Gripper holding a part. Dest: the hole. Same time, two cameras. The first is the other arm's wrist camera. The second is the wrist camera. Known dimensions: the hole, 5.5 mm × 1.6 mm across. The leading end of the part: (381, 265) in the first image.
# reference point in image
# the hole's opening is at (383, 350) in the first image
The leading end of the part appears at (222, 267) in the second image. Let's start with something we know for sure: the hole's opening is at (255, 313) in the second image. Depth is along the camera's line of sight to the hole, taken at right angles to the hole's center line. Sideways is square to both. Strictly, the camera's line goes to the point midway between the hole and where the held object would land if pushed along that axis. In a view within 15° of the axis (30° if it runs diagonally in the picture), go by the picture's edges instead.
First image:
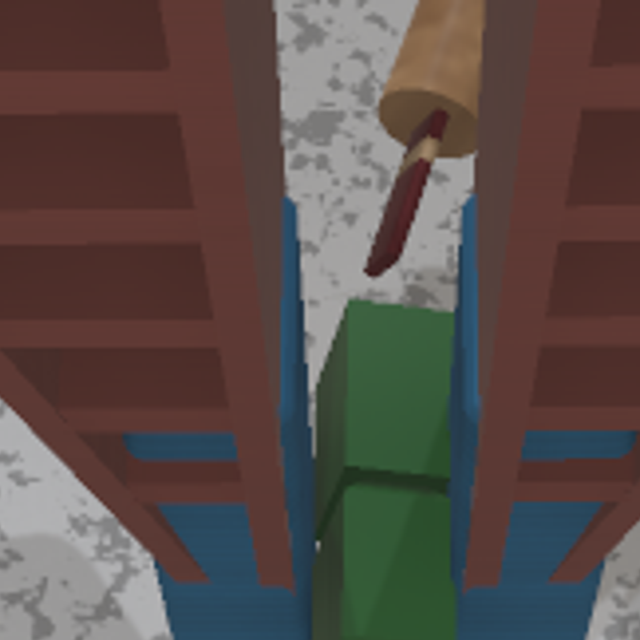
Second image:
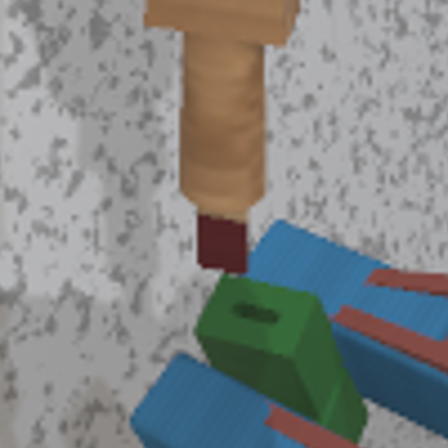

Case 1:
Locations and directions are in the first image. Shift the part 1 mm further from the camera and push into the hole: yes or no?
No. That move goes the wrong way. Tilt the part's back end 18 deg to the left and 8 deg further from the camera, pivoting on its tip. Twist it 11 deg clockwise, as seen from its back end. Move the part 1 mm nearer to the camera. Then push it straight in.
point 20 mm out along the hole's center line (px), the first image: (387, 85)
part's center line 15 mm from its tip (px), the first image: (451, 63)
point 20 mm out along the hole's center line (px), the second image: (194, 186)
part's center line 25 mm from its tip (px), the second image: (223, 55)
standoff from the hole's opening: 7 mm
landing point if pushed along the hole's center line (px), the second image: (243, 309)
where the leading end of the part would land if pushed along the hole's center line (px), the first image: (379, 361)
